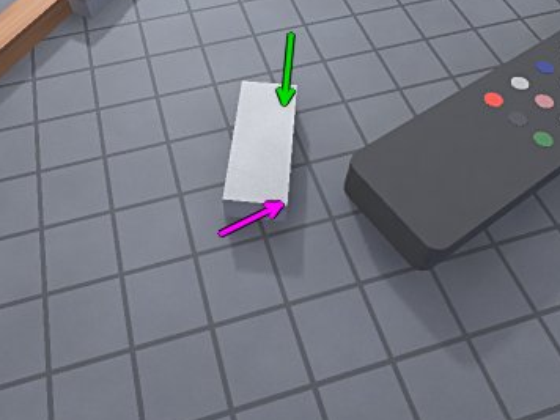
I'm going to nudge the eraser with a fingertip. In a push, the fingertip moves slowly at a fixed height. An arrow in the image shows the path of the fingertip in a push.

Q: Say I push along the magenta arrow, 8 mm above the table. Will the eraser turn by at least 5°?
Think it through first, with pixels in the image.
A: The push goes from [221, 233] to [280, 204].
In the image, it goes mostly right.
The center of mass is at [262, 147].
The push's line passes below the center of mass.
Pushing right, below the center of mass, turns it counterclockwise.
Answer: Yes
